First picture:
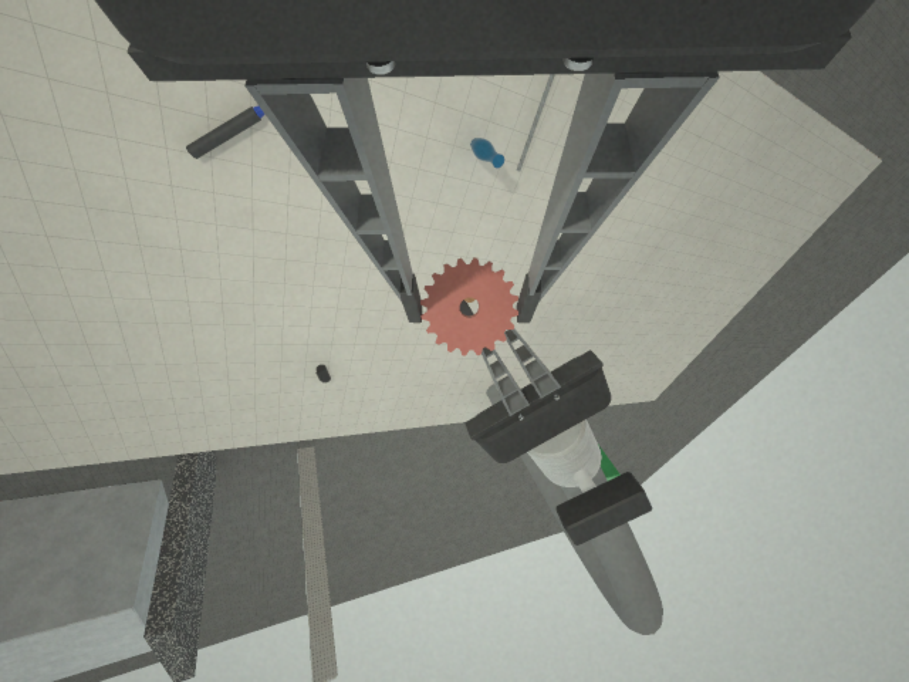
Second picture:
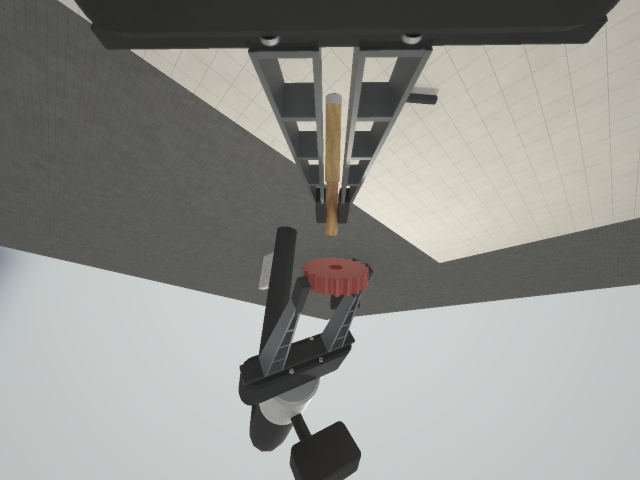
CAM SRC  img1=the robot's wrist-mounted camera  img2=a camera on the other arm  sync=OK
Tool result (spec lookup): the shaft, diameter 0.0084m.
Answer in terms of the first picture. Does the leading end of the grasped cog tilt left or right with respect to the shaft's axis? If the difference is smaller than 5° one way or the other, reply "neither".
neither
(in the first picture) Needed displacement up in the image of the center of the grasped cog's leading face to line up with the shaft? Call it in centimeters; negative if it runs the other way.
0.49
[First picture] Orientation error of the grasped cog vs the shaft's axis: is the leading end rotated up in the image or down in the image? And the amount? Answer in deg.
0.1° down
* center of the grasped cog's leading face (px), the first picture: (468, 306)
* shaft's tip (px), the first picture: (469, 295)
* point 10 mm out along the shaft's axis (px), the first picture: (470, 296)
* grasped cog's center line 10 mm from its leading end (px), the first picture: (469, 307)
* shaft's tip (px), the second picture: (331, 234)
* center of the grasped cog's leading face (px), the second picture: (335, 267)
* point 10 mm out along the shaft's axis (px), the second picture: (331, 247)
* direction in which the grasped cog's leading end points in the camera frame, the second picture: [0.02, -0.97, -0.24]
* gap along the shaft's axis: 2.43 cm
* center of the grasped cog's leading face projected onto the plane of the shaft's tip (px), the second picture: (336, 235)
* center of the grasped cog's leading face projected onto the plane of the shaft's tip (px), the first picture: (468, 303)
